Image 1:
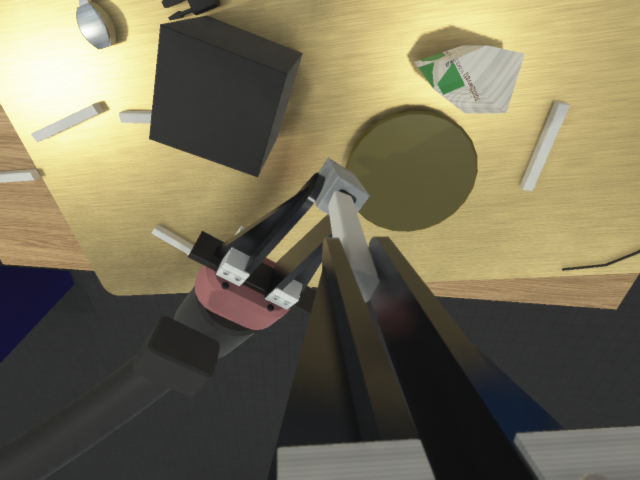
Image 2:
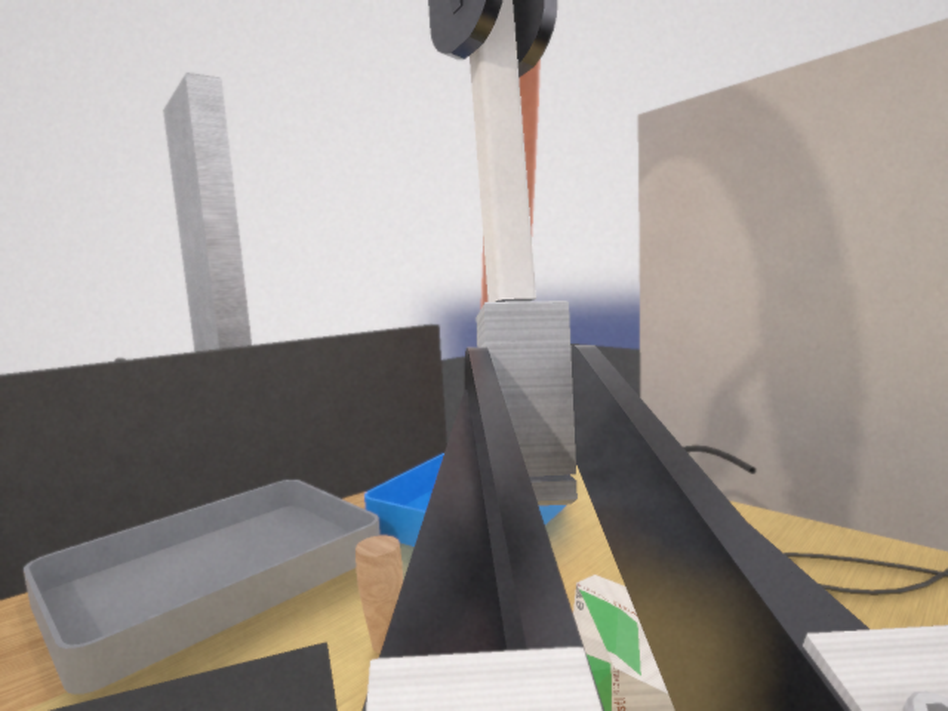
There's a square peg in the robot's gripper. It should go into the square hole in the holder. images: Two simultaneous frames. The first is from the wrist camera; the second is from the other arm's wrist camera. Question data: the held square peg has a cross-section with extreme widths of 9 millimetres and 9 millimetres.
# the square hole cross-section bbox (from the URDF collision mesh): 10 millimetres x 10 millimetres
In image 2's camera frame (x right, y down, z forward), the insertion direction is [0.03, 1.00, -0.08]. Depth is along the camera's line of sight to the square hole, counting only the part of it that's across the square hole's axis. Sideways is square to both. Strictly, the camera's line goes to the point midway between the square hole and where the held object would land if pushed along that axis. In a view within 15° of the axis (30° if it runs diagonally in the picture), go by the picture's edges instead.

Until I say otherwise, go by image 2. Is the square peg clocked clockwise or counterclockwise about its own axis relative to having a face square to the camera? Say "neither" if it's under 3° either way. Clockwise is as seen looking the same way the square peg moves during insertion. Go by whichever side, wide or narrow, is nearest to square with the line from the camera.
Counterclockwise
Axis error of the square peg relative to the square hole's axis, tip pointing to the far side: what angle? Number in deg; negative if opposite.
3
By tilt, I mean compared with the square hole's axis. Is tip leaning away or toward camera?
away
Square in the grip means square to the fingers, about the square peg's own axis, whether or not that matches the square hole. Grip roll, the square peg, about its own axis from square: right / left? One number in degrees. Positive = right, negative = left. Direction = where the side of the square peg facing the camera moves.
-21
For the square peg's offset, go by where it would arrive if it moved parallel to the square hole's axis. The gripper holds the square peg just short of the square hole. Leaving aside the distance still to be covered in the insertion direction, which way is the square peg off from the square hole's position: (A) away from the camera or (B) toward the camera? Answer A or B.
B
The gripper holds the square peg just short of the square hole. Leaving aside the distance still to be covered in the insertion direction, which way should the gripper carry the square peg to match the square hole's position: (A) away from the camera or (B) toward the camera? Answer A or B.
A
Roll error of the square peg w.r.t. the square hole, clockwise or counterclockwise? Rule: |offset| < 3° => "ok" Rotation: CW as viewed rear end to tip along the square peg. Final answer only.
Counterclockwise
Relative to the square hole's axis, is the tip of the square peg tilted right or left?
Right
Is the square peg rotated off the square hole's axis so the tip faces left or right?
Right
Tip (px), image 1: [340, 202]
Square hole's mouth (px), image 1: [343, 202]
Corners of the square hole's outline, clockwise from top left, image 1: [340, 187], [358, 198], [345, 216], [328, 205]
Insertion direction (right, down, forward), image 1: [-0.07, -0.41, 0.91]
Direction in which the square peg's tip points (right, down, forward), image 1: [-0.01, -0.42, 0.91]
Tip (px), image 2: [512, 301]
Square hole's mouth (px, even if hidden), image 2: [519, 308]
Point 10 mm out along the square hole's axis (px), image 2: [517, 264]
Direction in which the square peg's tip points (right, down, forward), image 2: [0.08, 1.00, -0.03]
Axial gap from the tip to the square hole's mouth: 1.4 mm
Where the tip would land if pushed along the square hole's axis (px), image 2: [512, 308]
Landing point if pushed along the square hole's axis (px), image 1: [339, 201]
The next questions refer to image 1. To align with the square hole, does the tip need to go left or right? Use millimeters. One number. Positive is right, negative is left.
1.4
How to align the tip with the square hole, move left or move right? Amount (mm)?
Right, 1.4 mm
